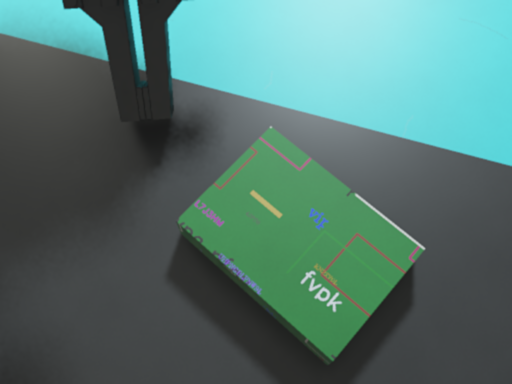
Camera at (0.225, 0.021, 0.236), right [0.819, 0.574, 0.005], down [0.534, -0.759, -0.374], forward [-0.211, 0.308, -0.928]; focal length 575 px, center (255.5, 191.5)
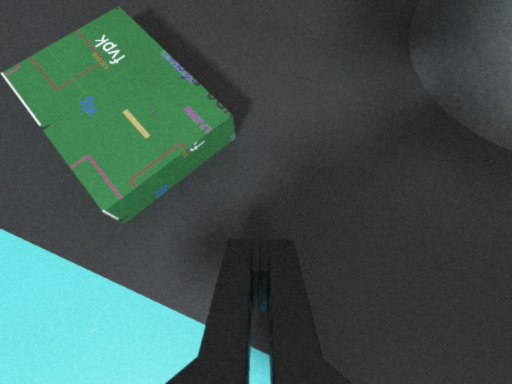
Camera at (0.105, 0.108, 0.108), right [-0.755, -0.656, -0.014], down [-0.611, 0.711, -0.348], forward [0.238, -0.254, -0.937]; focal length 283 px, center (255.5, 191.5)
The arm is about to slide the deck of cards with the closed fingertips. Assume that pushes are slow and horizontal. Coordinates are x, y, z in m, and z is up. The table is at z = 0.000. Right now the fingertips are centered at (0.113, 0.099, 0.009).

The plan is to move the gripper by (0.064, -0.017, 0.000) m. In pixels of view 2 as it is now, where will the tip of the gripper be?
(169, 126)

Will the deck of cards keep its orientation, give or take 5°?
No.
